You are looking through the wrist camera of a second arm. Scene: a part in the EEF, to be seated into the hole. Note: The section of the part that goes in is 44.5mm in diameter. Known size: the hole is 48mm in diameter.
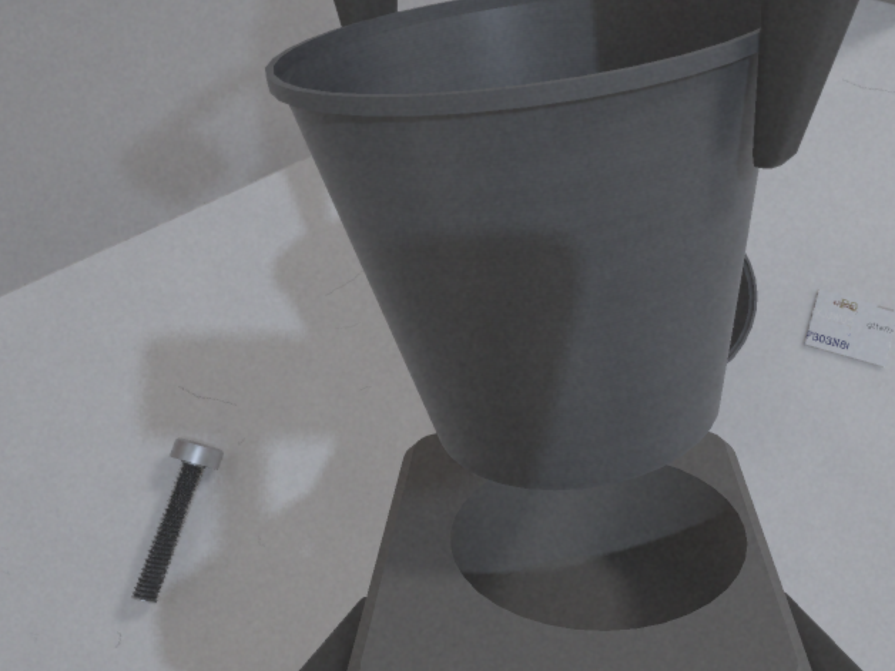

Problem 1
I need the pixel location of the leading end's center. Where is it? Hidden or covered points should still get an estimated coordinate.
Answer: (577, 402)

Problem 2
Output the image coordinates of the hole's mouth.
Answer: (597, 529)

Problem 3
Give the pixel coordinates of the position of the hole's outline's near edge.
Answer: (599, 630)

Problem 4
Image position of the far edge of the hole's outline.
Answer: (596, 453)

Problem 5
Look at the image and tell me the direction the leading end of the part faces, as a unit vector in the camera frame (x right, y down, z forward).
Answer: [0.12, 0.88, 0.46]

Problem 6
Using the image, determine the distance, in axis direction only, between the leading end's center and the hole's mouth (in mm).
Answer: 21.5

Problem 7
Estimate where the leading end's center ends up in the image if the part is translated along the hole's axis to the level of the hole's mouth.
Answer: (577, 517)

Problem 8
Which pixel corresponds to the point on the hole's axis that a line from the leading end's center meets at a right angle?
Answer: (599, 413)

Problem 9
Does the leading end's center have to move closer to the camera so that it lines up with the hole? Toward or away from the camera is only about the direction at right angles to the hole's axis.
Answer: Yes

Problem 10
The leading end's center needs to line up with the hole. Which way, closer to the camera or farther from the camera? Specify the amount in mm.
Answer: 3.5 mm closer

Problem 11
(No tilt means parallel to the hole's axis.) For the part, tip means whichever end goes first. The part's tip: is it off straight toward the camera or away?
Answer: Away, by 4°.

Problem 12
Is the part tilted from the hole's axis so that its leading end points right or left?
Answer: Right

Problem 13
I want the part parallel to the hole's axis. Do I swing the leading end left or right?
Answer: Left

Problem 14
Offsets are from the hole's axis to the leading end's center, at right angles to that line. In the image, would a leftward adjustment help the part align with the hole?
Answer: No

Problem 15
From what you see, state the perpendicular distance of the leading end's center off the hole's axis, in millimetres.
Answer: 4.8
